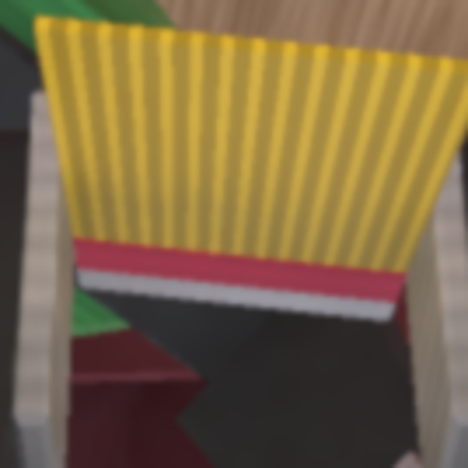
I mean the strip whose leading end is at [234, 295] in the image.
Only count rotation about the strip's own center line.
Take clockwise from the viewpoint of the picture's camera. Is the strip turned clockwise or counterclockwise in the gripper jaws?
Clockwise
